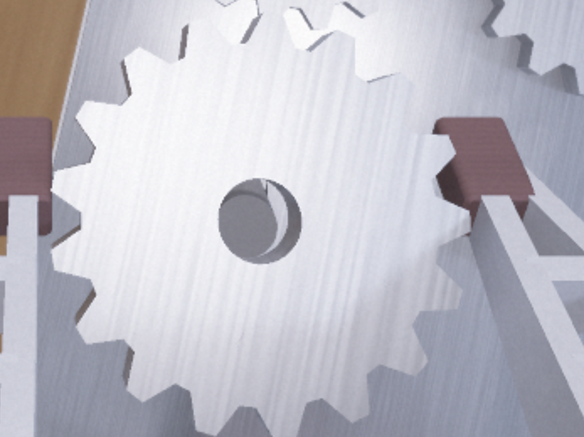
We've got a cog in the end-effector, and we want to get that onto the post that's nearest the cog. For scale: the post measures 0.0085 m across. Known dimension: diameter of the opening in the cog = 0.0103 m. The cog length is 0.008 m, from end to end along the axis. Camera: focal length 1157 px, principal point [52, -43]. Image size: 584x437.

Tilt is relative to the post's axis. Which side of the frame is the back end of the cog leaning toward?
Right
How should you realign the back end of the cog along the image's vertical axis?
Tilt it down
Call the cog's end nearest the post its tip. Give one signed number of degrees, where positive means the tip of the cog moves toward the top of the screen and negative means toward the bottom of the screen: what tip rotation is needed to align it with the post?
4
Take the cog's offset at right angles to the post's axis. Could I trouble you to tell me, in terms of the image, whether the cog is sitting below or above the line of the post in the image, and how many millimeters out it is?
Above, 2.8 mm
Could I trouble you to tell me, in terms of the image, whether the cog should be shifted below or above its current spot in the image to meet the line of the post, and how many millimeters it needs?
Below, 2.8 mm
